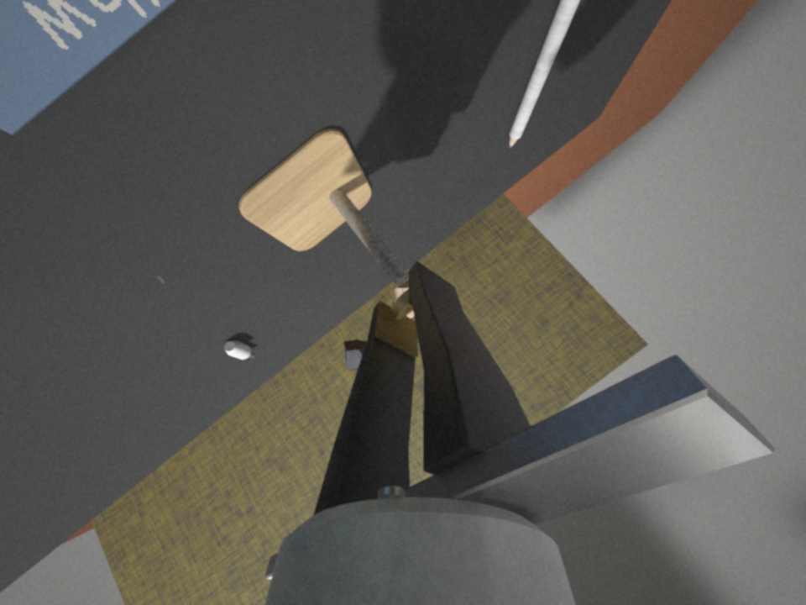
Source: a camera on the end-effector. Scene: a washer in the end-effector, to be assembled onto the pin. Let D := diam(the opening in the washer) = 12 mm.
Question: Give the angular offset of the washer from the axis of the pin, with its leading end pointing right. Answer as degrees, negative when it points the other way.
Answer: -2
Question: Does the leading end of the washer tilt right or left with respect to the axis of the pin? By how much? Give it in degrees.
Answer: 2° left
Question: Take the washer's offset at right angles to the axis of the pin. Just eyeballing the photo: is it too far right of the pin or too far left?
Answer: It's too far left.
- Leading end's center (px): (407, 296)
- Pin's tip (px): (402, 279)
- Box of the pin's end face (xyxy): [395, 273, 409, 285]
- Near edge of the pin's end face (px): (401, 277)
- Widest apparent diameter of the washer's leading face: 46 px
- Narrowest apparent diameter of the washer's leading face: 10 px
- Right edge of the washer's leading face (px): (424, 281)
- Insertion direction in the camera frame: [-0.60, -0.77, 0.22]
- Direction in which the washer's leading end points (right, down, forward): [-0.62, -0.75, 0.21]
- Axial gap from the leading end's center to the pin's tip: 8 mm
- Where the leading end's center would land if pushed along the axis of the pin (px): (396, 282)
